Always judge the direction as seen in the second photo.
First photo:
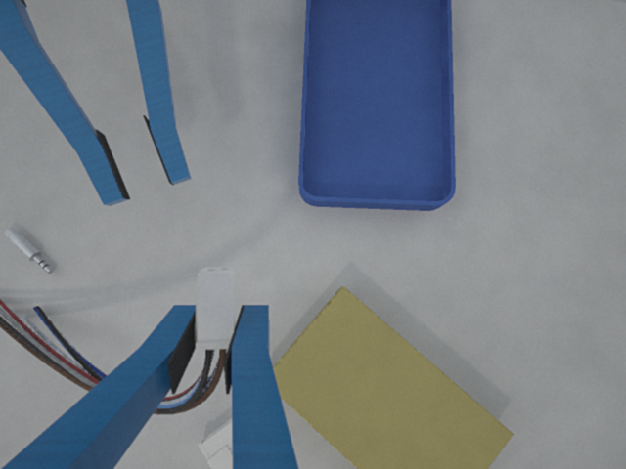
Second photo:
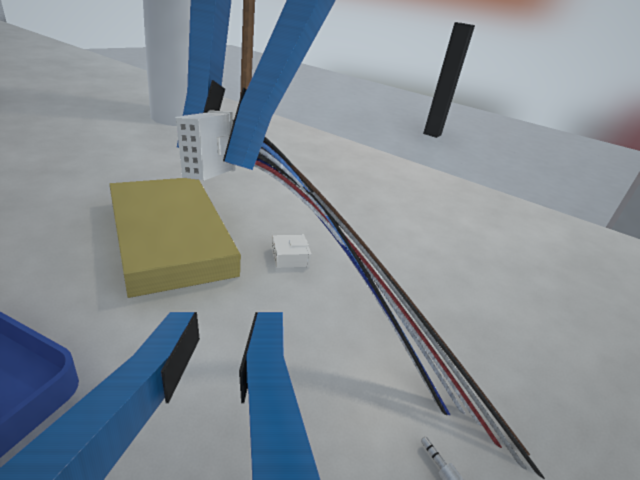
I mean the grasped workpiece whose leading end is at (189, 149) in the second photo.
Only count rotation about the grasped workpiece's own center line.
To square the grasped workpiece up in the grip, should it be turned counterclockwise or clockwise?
Clockwise
